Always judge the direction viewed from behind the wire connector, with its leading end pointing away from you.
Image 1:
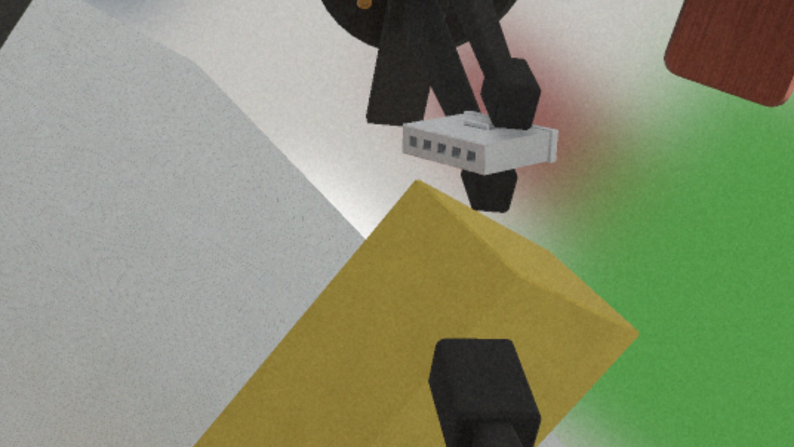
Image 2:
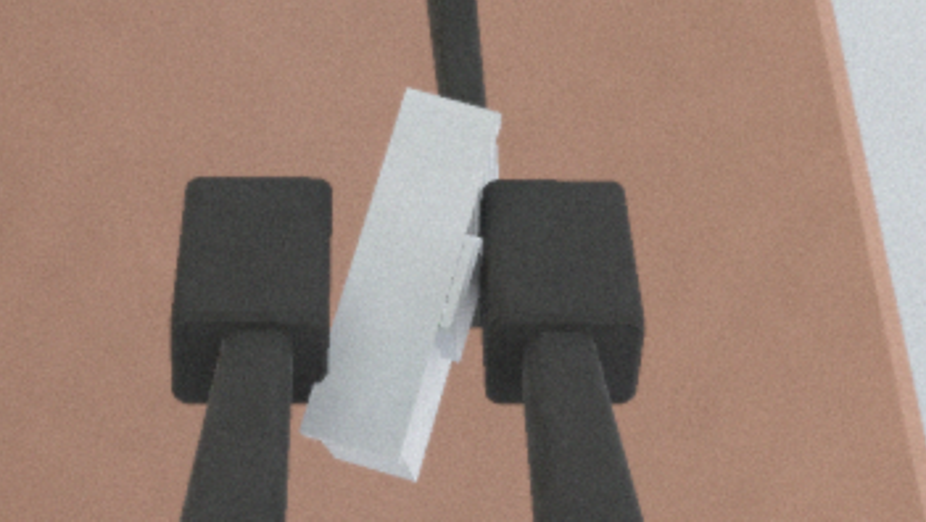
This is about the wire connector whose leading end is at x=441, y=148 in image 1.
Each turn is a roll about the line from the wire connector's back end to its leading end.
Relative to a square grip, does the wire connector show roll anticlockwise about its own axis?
no
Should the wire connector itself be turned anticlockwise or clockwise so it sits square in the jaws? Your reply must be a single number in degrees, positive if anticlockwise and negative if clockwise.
+16.4
